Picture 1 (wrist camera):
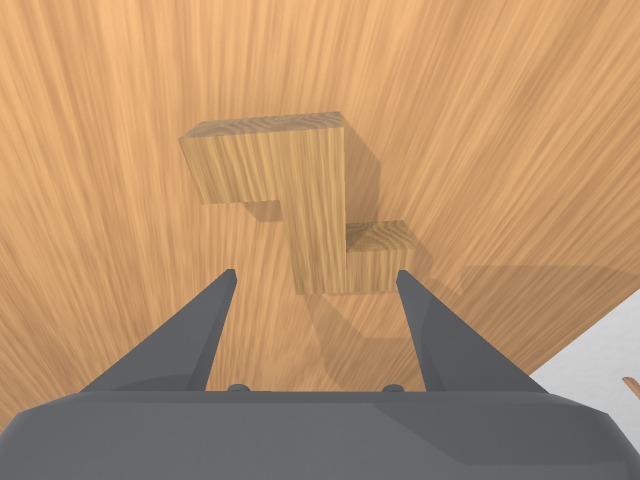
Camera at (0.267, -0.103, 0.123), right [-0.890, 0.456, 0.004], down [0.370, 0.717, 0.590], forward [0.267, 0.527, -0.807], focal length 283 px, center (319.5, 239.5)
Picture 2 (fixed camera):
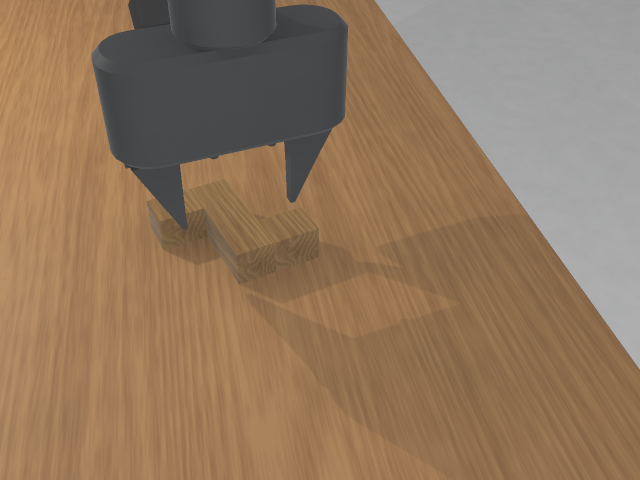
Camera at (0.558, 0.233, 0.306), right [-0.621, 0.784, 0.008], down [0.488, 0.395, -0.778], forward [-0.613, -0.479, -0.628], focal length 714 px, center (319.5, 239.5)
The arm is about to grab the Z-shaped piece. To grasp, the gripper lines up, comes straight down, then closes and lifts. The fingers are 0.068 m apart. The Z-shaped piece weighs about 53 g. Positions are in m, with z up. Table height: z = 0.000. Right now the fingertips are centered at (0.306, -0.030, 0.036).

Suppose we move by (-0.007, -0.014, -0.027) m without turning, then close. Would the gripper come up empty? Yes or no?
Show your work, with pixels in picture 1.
Open fingertips: (243, 210) and (389, 211)
Their height above the table: 0.009 m
Way in: clear.
The fingers overlap it by 0.015 m from their tips.
Width at the pads: 0.026 m
Once gripped, the pads press on it about 5° from head-on.
Weight: about 53 g
Center of mass: (315, 213), 0.000 m horizontally from the middle of where it's gripped
The pads can hold that.
Answer: No

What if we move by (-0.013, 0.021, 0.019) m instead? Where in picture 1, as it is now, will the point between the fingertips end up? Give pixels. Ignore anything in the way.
(369, 331)

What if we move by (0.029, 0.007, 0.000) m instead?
(267, 306)

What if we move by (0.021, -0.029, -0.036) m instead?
(251, 201)

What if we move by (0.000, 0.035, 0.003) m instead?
(350, 327)
